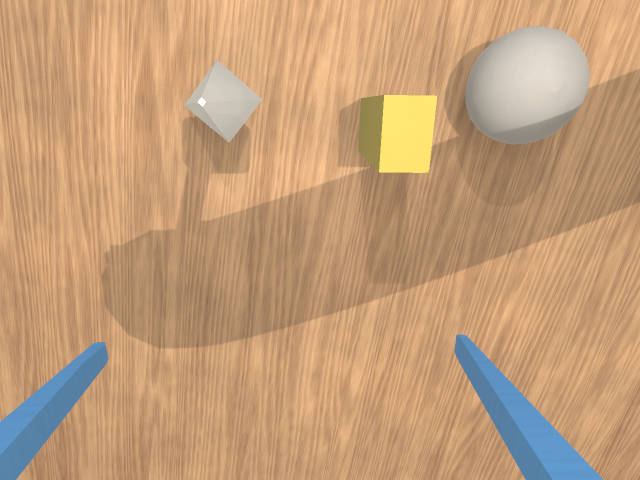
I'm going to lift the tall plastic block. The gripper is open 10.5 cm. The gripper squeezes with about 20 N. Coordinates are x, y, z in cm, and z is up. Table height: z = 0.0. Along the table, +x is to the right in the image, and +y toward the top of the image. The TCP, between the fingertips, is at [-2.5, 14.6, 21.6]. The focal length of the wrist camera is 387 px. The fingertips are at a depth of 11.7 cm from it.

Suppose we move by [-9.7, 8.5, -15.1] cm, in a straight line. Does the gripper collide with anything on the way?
No

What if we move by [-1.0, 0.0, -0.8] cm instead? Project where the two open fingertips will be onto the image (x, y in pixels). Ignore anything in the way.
[87, 334] and [415, 328]

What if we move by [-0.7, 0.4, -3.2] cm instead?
[127, 289] and [408, 284]

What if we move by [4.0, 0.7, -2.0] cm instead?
[250, 294] and [551, 289]
